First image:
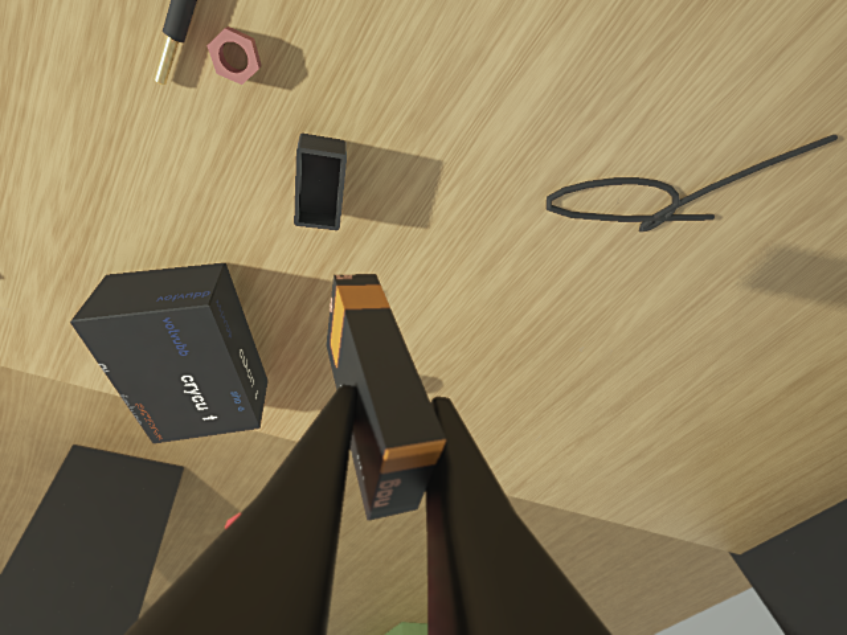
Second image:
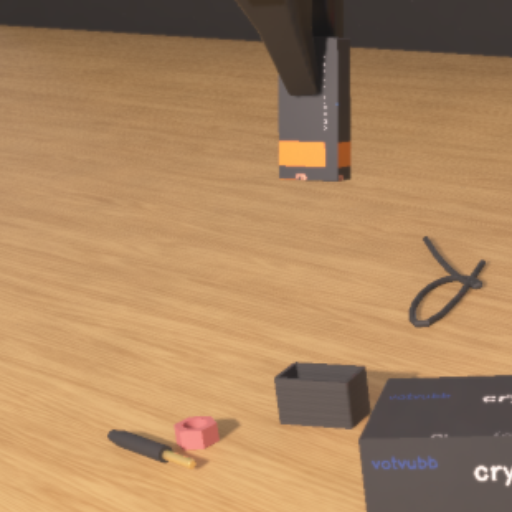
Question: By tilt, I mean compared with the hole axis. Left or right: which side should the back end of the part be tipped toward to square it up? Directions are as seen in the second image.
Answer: Left
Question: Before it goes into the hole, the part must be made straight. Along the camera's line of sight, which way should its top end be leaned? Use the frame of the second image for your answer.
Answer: Toward the camera
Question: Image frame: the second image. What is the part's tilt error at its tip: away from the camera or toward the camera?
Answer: The tip is off by 8° toward the camera.
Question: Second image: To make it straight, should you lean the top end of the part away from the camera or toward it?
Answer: toward
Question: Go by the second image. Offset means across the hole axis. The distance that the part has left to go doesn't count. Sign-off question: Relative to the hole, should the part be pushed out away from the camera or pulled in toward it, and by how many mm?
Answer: In toward the camera, 8.5 mm
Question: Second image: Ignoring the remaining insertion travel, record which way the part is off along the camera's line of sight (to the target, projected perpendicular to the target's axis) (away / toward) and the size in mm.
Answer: Away, 8.5 mm
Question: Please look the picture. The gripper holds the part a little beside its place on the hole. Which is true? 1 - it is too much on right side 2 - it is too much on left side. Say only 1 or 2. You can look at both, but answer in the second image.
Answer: 1
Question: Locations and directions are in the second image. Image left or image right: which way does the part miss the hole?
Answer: Image right
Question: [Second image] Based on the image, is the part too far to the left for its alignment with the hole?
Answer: No
